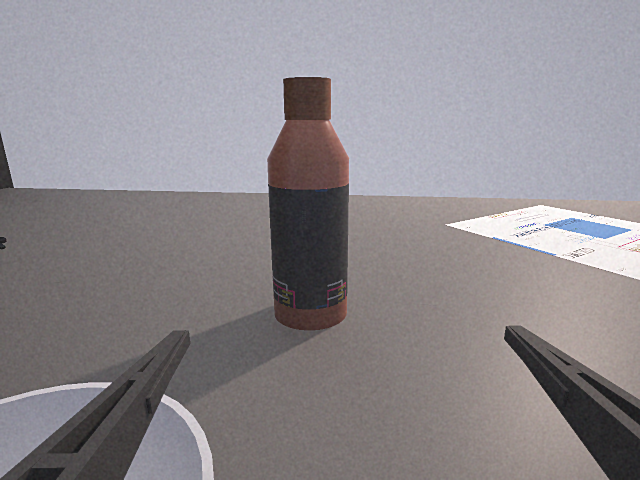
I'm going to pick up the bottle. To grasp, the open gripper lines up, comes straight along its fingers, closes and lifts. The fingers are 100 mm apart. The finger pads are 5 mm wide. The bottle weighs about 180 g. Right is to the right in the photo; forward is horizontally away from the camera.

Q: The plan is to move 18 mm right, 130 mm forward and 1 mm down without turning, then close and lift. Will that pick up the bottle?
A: No.

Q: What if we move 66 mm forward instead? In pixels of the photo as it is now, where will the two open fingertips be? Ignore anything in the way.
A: [234, 262] and [442, 260]

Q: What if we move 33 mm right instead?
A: [295, 336] and [608, 331]

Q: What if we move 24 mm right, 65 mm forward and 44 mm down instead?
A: [286, 343] and [481, 341]
